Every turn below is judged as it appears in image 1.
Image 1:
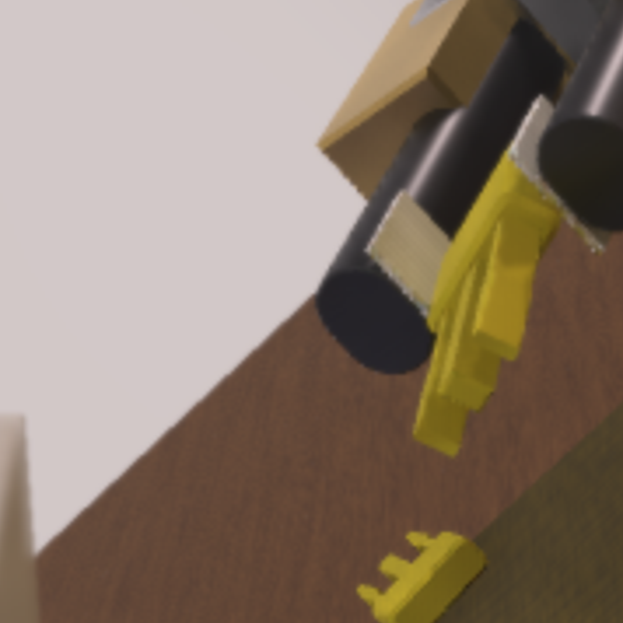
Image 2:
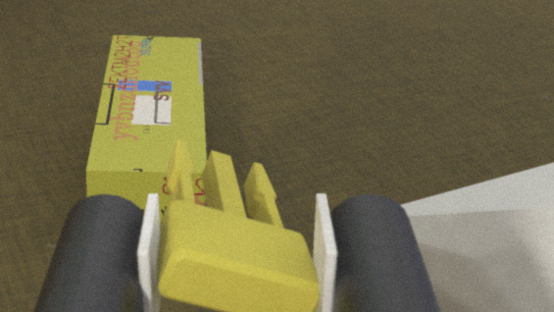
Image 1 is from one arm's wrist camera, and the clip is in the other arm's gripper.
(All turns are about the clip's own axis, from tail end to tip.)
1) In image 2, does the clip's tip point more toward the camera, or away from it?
away
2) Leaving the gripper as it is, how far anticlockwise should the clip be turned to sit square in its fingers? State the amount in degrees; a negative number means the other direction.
-21
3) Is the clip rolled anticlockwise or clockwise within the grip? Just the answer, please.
anticlockwise
